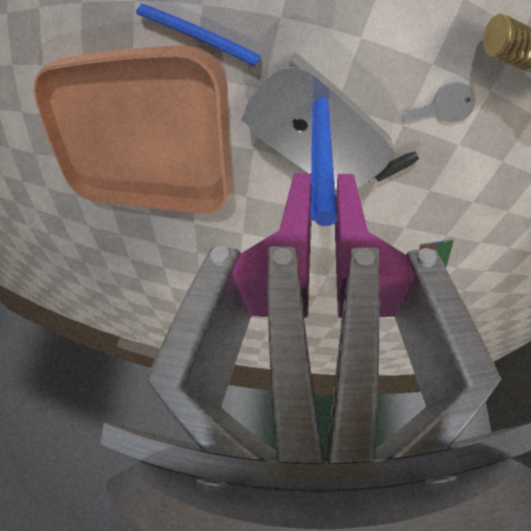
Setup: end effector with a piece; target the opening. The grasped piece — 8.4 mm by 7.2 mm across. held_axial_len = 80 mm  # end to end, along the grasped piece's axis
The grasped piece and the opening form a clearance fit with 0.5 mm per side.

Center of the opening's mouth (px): (300, 125)
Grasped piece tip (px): (321, 103)
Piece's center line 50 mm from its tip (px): (323, 159)
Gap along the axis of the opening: 2.0 mm
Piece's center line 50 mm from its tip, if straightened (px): (320, 156)
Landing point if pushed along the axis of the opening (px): (321, 101)
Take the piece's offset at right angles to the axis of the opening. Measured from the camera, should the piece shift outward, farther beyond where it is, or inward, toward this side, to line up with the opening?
Outward
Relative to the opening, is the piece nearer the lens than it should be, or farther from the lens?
Nearer
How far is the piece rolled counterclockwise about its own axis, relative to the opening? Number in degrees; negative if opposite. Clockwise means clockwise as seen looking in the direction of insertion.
41.8
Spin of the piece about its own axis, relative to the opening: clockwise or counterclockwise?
Counterclockwise
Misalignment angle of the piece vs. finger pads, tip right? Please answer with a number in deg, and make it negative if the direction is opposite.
-1.6
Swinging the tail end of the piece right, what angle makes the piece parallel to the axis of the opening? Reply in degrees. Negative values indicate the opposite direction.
-1.7
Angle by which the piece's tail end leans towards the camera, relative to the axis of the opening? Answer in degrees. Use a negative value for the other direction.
-1.5
